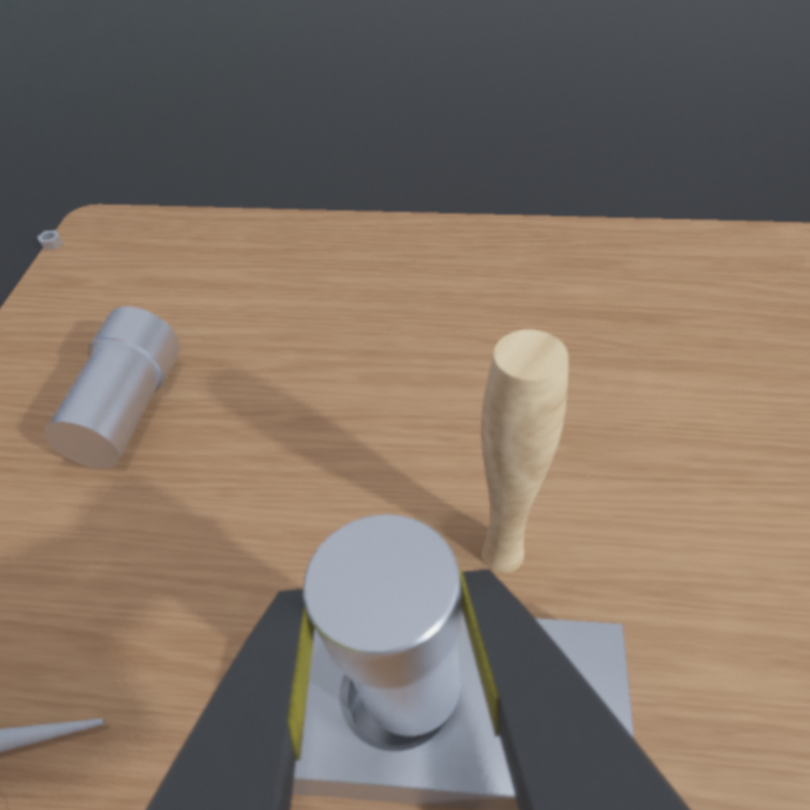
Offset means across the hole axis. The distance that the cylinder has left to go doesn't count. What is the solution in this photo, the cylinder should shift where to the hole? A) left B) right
A

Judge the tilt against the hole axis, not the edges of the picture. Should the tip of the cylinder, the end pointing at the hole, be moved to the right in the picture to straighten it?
No

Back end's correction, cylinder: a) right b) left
a

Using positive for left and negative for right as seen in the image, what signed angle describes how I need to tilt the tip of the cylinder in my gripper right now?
3°
